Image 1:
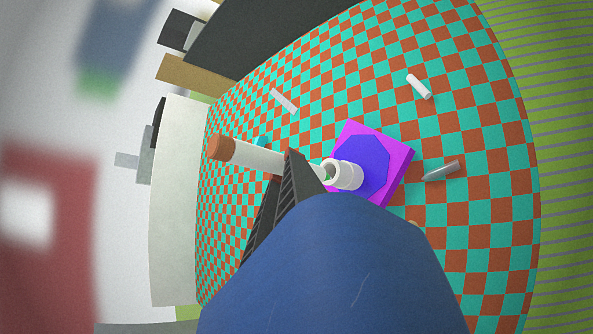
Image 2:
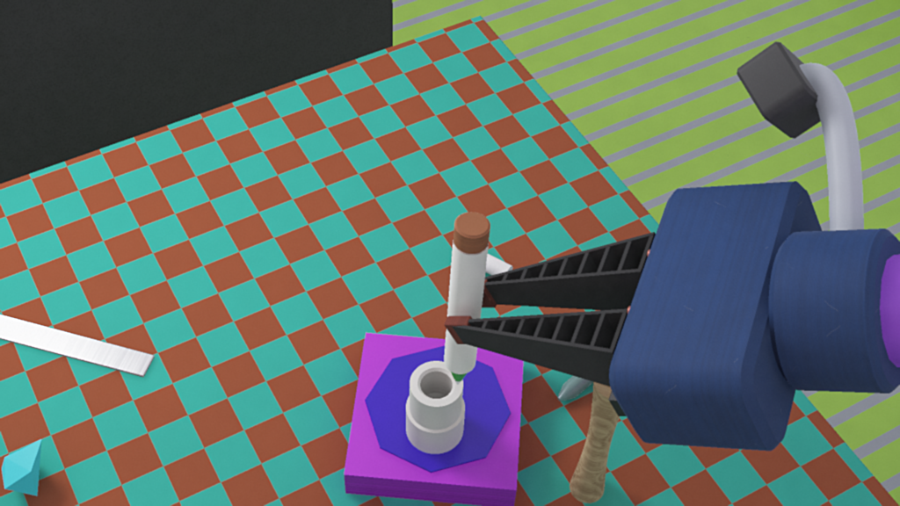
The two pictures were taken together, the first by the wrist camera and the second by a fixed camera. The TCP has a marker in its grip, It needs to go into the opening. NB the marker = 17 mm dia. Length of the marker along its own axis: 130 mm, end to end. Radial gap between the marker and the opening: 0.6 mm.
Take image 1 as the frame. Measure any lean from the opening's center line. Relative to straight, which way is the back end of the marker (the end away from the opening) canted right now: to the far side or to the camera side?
Camera side
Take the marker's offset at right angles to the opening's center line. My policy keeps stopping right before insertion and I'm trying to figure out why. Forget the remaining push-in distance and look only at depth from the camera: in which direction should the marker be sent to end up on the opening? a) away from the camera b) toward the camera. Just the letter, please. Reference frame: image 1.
a
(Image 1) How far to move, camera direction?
10.4 mm away from the camera.
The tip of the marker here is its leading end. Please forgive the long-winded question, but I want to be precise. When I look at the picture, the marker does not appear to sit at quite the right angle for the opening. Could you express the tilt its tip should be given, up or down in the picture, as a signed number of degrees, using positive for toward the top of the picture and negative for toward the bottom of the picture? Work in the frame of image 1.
+3°
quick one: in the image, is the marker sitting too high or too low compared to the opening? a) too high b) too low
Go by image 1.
b
